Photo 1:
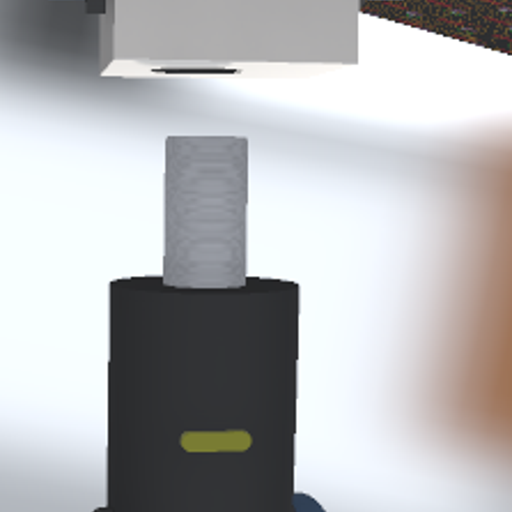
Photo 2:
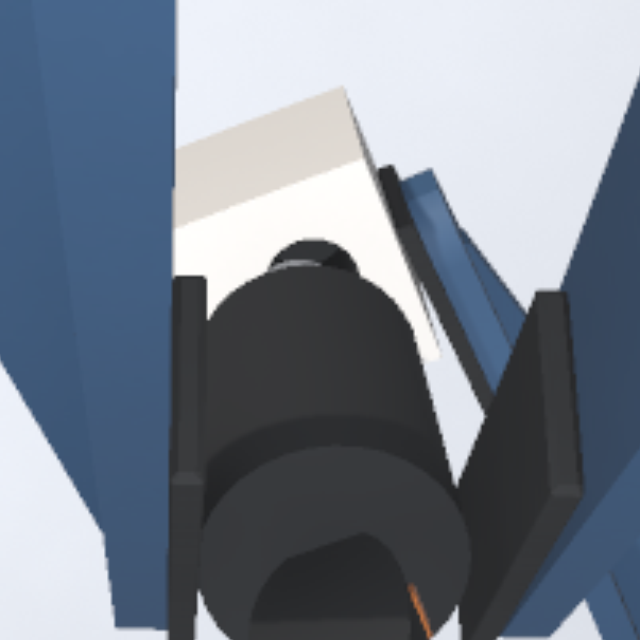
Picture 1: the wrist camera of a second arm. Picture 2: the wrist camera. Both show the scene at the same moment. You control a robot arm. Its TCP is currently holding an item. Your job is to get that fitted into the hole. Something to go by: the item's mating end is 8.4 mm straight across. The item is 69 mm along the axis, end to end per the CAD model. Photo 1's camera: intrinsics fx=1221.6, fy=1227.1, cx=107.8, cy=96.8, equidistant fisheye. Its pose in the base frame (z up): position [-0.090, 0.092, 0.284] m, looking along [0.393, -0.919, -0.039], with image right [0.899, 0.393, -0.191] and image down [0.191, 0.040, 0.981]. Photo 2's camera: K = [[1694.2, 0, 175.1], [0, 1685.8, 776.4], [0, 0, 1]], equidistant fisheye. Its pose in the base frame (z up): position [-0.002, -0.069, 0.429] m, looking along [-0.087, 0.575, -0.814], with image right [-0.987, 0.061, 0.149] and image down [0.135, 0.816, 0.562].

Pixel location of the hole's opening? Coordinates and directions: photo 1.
x=196, y=71
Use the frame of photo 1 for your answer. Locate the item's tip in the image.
x=206, y=136
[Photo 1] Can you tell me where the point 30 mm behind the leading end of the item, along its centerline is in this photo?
x=201, y=430
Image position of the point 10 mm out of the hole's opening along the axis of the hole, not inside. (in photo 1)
x=195, y=171
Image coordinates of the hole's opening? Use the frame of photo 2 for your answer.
x=312, y=282
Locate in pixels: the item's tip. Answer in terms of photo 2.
x=297, y=299
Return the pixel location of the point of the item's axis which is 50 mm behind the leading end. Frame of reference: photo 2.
x=337, y=592
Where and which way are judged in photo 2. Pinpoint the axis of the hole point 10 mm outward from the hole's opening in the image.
x=319, y=324
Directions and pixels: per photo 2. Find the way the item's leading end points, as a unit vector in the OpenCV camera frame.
[0.01, -0.64, 0.77]
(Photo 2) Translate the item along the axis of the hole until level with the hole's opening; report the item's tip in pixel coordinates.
x=293, y=272
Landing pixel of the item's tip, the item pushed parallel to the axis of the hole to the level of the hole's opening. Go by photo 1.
x=207, y=72
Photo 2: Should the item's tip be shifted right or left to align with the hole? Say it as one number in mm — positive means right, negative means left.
2
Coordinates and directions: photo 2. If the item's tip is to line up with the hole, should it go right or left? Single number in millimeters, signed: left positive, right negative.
-2
